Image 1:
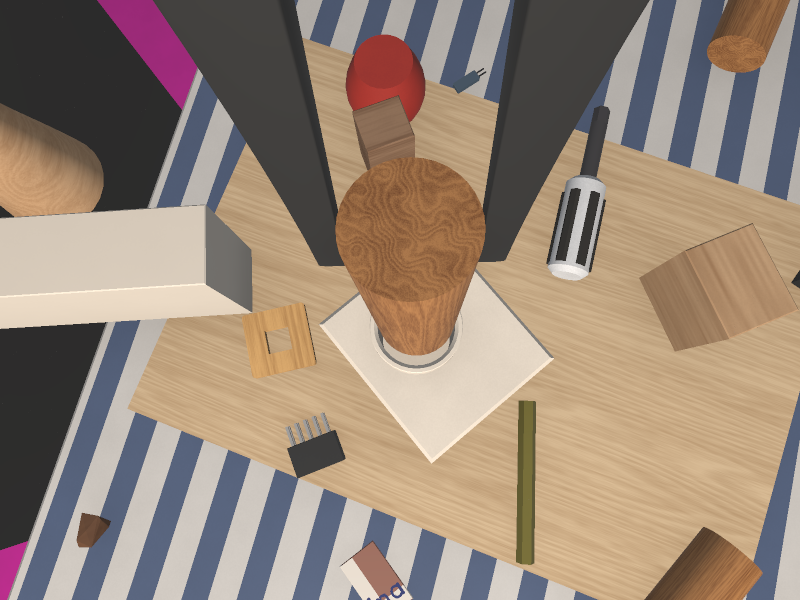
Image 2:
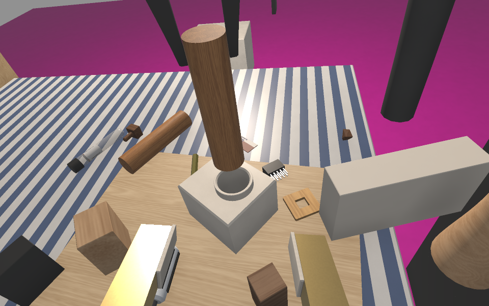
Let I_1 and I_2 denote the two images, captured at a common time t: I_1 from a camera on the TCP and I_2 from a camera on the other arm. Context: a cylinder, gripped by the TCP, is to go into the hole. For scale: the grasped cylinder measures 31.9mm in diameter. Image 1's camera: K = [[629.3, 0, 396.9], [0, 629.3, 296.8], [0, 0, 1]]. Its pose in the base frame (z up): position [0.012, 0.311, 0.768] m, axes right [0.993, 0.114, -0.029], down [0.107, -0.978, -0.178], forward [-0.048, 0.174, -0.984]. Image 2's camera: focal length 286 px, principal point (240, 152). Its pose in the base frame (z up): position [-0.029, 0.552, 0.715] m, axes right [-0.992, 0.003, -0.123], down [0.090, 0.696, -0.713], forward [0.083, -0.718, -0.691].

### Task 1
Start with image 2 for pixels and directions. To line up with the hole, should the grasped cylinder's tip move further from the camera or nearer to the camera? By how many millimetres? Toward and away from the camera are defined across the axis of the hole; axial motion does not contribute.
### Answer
0 mm
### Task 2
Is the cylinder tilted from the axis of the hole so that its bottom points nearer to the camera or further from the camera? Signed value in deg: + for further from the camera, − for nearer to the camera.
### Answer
0
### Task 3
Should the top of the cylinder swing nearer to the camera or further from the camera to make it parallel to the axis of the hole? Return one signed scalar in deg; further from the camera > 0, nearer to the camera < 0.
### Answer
0
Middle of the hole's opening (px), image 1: (416, 326)
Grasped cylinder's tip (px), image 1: (416, 317)
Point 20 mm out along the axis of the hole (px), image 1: (416, 319)
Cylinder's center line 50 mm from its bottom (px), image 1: (414, 295)
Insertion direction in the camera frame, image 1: [0.03, 0.18, 0.98]
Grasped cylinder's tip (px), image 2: (228, 159)
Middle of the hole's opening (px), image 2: (233, 179)
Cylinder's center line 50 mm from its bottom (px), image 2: (220, 120)
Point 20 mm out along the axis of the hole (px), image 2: (230, 167)
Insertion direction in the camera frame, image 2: [0.12, 0.71, 0.69]
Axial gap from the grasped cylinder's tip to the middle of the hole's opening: 30 mm
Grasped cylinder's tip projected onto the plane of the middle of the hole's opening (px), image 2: (233, 179)
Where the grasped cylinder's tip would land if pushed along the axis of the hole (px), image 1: (416, 326)
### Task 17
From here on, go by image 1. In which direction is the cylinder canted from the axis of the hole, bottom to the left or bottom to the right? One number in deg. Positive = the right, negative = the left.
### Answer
+1
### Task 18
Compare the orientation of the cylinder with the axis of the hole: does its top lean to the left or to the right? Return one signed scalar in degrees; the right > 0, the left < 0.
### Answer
-1
